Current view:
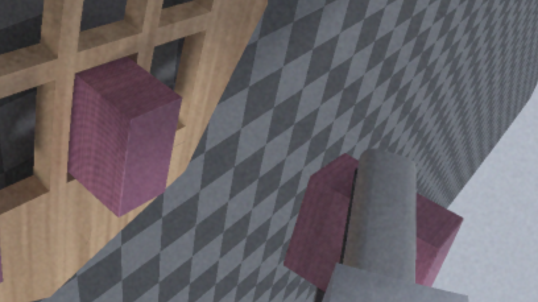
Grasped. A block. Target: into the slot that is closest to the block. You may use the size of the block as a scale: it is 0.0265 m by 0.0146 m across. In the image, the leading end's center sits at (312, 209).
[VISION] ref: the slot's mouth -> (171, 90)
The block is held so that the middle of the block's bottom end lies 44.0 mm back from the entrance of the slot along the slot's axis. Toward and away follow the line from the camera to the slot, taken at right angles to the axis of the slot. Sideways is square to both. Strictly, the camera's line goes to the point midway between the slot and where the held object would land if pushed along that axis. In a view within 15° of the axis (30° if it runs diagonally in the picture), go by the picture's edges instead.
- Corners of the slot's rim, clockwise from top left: (154, 46), (206, 29), (185, 126), (137, 149)
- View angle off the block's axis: 72°

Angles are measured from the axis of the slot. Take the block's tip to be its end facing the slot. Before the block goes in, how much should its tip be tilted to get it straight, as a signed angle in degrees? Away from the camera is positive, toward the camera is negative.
-2°

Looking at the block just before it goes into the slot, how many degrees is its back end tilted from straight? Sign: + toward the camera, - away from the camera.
+2°
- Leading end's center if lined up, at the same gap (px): (314, 189)
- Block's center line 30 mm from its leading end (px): (426, 275)
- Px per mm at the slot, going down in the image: 4.1
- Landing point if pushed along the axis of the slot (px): (175, 112)

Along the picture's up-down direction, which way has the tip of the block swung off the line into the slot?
Downward
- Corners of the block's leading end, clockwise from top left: (309, 175), (344, 152), (315, 238), (282, 264)
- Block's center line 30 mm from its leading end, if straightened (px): (424, 279)

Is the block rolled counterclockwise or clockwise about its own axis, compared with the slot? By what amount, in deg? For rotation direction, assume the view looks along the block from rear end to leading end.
Clockwise, 3°

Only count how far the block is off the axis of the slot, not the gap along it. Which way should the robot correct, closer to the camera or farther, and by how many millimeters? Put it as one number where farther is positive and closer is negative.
-7.9 mm
